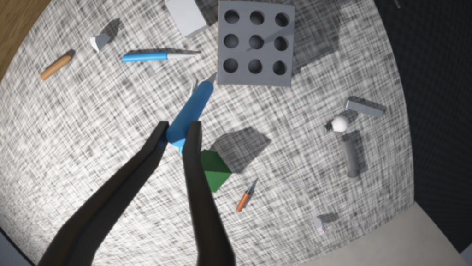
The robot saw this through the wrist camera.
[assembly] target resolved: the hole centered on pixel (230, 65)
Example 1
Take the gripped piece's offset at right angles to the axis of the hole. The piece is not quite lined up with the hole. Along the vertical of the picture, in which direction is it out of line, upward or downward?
Downward

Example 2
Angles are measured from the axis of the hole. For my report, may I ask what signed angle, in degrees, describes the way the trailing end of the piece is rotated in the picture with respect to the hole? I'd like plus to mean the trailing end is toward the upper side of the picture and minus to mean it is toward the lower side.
-11°

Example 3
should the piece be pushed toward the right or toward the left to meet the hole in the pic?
toward the right

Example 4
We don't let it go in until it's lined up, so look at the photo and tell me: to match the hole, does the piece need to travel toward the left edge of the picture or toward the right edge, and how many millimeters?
Toward the right edge, 13.8 mm

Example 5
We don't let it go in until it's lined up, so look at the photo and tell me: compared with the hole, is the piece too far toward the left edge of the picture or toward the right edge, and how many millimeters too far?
Toward the left edge, 13.8 mm

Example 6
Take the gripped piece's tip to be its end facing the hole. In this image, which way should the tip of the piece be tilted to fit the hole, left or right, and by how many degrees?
Left, 6 degrees
